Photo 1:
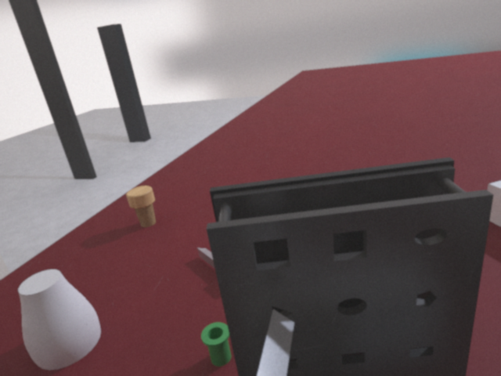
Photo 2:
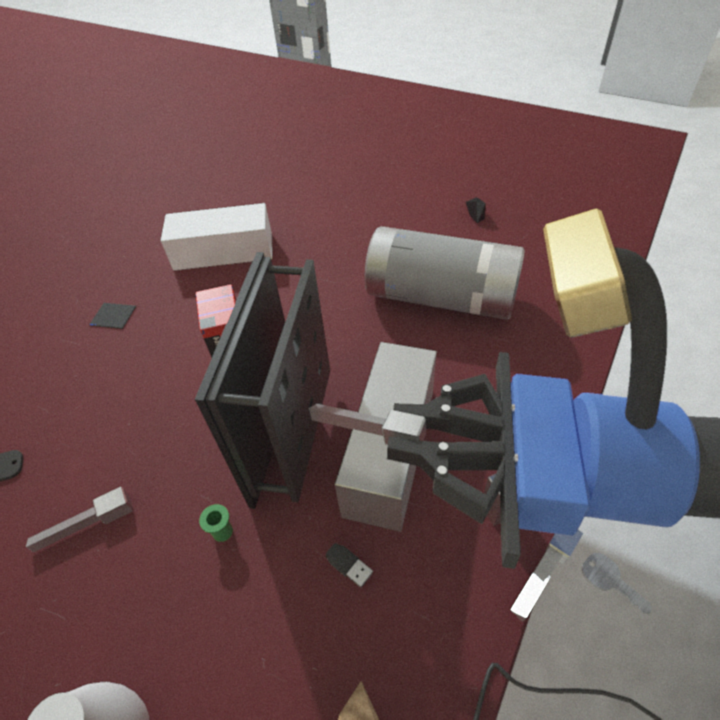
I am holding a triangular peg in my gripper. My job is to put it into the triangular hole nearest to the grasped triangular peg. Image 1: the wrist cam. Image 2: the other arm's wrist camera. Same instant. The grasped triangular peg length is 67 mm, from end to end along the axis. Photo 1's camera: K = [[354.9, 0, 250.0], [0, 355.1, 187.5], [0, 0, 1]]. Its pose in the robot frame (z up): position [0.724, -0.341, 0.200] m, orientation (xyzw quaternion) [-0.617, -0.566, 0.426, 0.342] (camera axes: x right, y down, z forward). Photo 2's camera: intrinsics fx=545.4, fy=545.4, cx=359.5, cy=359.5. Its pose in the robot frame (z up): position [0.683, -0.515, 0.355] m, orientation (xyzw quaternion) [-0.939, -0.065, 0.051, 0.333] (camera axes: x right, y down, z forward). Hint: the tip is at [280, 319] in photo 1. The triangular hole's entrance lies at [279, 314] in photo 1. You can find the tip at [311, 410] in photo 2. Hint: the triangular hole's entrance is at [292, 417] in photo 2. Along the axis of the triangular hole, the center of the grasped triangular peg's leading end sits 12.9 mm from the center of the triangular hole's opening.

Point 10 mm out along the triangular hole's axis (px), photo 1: [281, 331]
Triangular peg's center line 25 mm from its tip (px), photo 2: [351, 419]
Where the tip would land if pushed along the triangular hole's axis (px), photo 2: [290, 408]
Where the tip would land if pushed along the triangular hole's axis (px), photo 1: [277, 297]
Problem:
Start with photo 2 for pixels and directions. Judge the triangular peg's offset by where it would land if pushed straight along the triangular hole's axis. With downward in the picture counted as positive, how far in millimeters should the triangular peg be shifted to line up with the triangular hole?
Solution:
+5 mm
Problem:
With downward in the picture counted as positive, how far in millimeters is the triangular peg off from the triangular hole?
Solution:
-5 mm
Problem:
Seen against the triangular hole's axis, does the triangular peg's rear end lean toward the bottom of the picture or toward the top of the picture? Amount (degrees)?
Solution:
Down, 6°
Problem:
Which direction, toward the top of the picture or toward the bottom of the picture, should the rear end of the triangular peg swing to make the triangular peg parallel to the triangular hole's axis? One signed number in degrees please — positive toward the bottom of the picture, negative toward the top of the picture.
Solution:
-6
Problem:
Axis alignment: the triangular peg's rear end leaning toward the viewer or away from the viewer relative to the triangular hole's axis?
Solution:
Toward
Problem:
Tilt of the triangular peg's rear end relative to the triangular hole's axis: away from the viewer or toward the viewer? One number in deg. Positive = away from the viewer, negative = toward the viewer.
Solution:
-12
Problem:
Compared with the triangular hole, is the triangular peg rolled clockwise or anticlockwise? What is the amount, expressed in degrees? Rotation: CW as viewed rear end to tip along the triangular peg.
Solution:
Clockwise, 8°
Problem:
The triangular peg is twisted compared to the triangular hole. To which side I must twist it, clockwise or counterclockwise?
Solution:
Counterclockwise
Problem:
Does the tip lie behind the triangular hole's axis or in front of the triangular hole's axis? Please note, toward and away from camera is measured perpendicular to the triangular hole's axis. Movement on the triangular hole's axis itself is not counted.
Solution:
In front
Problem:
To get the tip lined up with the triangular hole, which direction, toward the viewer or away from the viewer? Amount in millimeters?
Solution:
Away, 8 mm
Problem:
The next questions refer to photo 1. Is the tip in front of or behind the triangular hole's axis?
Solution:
In front
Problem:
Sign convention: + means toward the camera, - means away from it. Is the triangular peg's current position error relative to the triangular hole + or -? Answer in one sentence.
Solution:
The error is +.
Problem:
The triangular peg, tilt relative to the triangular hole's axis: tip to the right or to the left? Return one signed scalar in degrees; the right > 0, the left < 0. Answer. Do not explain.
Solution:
11
